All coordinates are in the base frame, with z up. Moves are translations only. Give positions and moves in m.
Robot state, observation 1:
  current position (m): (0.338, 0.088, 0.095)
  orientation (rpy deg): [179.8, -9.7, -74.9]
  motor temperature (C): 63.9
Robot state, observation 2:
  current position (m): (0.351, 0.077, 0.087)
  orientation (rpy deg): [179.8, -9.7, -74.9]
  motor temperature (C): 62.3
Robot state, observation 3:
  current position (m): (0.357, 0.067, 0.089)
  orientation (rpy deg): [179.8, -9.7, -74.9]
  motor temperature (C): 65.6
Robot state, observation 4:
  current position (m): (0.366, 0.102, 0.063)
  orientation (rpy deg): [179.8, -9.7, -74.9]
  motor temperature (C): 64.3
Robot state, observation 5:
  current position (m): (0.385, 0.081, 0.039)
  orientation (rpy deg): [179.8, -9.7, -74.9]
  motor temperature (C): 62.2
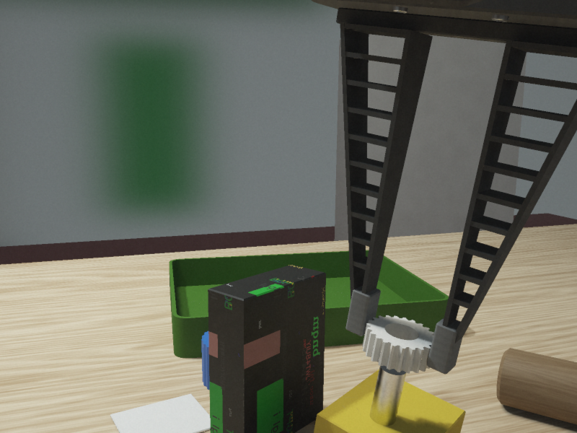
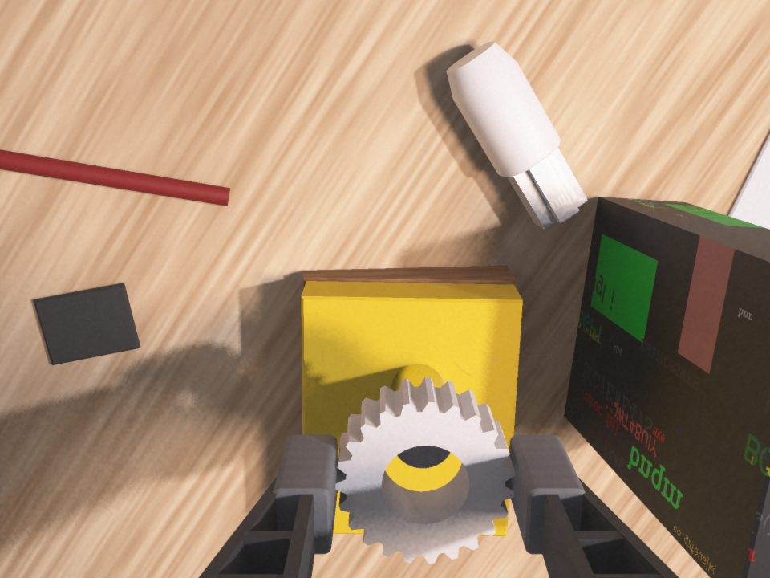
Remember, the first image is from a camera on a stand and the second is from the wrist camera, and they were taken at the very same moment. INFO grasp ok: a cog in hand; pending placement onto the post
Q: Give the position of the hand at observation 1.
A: (0.338, 0.088, 0.095)

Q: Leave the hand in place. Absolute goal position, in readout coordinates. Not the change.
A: (0.385, 0.081, 0.039)
